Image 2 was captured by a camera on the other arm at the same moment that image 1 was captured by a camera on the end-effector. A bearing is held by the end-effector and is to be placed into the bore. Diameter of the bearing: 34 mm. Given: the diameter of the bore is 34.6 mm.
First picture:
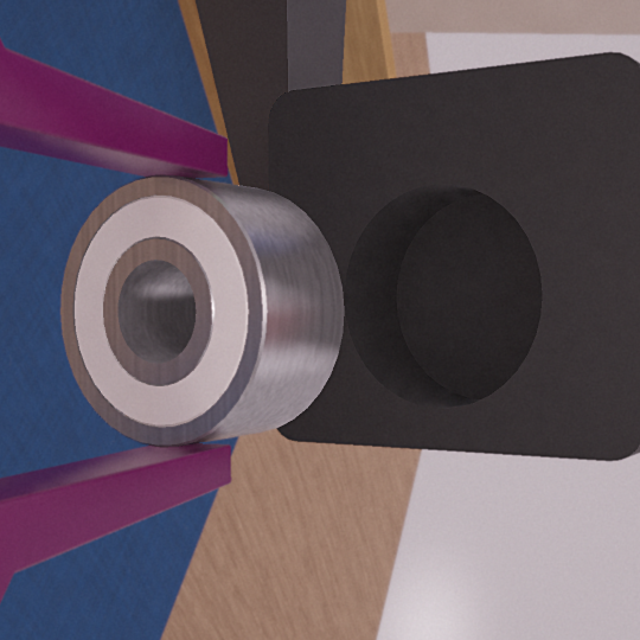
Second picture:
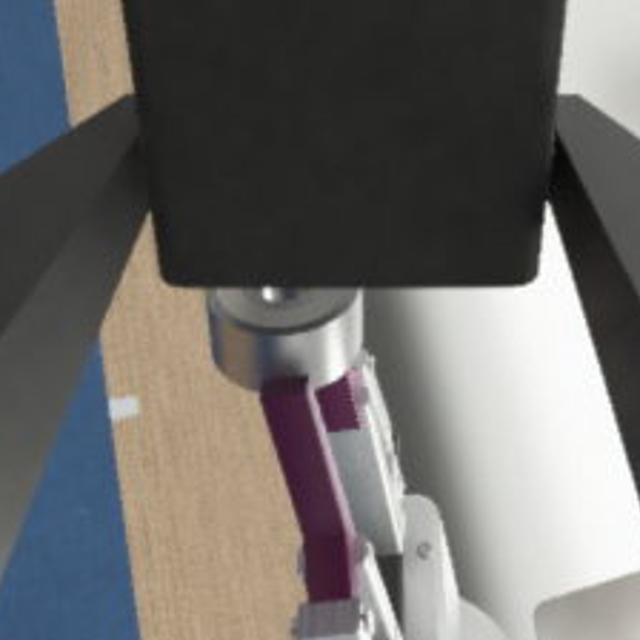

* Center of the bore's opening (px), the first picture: (438,296)
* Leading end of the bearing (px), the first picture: (241,310)
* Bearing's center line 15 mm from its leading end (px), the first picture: (164,311)
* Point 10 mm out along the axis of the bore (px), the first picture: (406,296)
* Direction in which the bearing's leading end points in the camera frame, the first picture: [0.47, -0.03, 0.88]
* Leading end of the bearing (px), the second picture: (283,281)
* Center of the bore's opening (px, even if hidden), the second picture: (353,177)
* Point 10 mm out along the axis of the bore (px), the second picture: (354,217)
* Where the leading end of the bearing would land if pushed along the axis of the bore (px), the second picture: (276,171)
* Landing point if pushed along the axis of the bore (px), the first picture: (352,310)
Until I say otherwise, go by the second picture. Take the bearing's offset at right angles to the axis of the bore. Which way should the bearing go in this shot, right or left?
It should go right.
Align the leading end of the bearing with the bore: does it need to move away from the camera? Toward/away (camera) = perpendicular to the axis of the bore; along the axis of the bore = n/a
No
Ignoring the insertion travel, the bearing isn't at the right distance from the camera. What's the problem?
It's too far from the camera.
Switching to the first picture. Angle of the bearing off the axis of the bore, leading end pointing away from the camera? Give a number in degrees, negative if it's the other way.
0
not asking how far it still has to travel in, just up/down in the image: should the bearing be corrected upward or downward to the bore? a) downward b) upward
b
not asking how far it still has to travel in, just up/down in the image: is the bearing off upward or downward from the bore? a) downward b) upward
a
